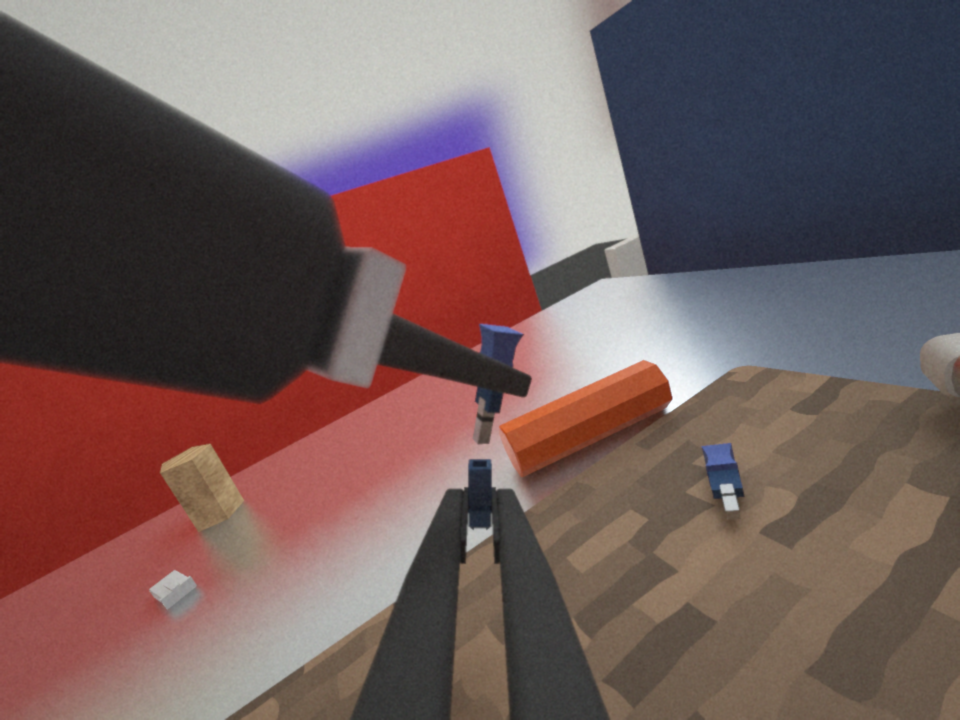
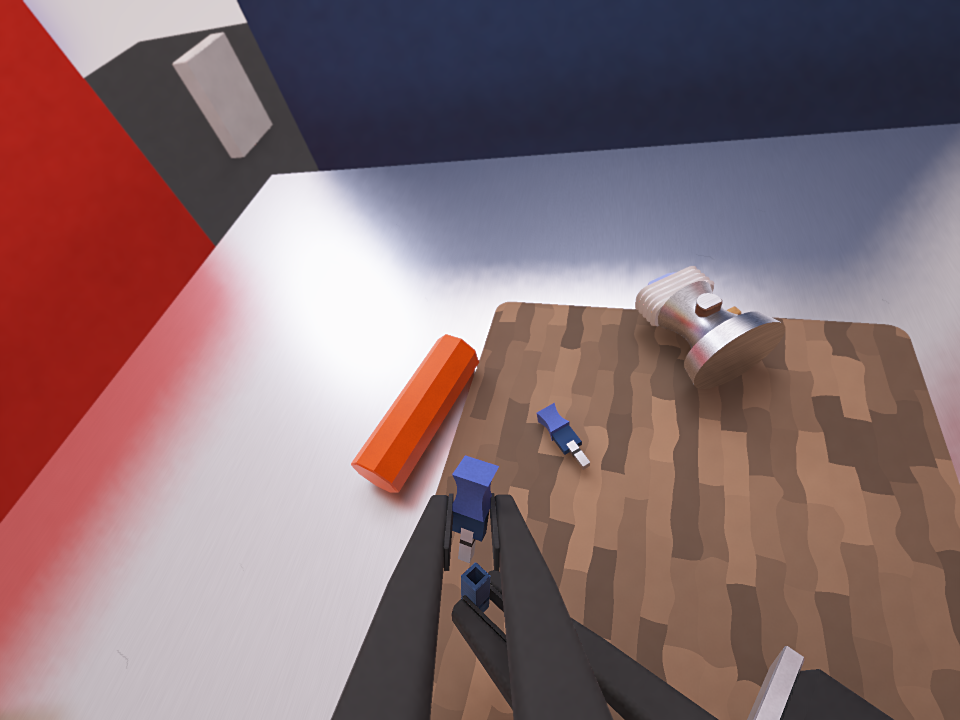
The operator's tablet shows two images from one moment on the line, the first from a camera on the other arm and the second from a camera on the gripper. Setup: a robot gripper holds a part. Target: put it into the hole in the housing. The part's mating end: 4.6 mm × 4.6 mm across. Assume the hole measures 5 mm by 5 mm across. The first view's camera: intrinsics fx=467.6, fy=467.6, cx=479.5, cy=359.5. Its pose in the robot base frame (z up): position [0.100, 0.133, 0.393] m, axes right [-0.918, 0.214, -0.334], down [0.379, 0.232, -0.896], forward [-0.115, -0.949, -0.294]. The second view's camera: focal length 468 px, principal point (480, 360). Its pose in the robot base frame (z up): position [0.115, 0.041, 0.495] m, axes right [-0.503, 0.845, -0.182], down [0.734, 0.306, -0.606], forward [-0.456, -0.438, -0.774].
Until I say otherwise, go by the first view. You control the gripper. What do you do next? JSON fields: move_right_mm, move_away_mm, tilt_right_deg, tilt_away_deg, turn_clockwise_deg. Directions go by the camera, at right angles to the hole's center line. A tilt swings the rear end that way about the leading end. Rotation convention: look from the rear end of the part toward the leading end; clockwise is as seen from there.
{"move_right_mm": -0.3, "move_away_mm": -5.3, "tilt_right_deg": -10, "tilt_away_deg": -3, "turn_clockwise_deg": 23}
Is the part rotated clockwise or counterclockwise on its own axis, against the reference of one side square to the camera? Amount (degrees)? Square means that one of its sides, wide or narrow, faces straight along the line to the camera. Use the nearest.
Can't tell exactly from this view: probably between 3° clockwise and 34° counterclockwise. I'd look again from closer, or from another side.
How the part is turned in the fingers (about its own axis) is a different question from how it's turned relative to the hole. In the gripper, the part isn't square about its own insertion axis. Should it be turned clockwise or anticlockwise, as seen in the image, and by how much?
anticlockwise, 22°
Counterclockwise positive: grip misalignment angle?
-22°
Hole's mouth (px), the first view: (480, 463)
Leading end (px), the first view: (480, 441)
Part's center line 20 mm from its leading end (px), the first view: (490, 387)
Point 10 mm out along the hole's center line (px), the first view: (480, 436)
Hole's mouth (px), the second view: (475, 575)
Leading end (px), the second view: (466, 556)
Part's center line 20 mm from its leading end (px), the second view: (470, 516)
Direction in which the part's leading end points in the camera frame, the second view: [-0.09, 0.89, 0.45]
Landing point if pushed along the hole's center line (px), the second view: (466, 565)
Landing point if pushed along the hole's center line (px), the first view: (480, 456)
